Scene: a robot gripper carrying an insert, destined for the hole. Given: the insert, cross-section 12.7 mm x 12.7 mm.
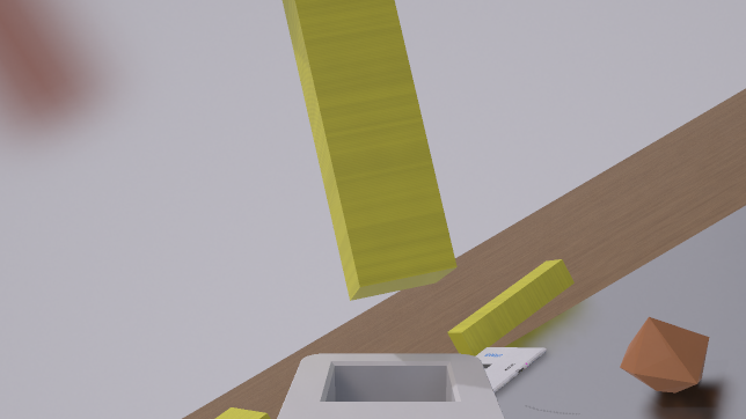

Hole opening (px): [390, 379]
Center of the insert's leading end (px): [400, 284]
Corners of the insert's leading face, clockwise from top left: [359, 287], [457, 267], [435, 282], [349, 300]
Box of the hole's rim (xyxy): [324, 362, 456, 400]
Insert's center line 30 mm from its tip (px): [351, 70]
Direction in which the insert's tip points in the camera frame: [0.22, 0.97, -0.06]
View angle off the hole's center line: 71.9°
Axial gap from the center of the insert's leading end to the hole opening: 9 mm
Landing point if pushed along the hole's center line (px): [400, 349]
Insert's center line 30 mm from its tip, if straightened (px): [401, 45]
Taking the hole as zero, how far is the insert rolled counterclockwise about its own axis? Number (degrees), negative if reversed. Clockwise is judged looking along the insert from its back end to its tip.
11.0
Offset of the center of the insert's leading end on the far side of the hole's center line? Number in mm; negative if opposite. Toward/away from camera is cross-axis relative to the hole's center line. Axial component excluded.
13
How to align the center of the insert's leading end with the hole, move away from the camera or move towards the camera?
Towards
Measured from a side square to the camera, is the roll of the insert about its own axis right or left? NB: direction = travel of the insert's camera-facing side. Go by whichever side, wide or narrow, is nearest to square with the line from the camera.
Right
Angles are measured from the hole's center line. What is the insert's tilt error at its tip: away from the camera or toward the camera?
The tip is off by 17.5° toward the camera.
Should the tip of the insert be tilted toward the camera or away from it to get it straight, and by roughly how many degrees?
Away from the camera, 17.5°
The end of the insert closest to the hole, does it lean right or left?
It leans right.
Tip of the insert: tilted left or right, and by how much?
Right by 13.0°
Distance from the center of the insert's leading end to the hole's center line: 13 mm
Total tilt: 21.7°
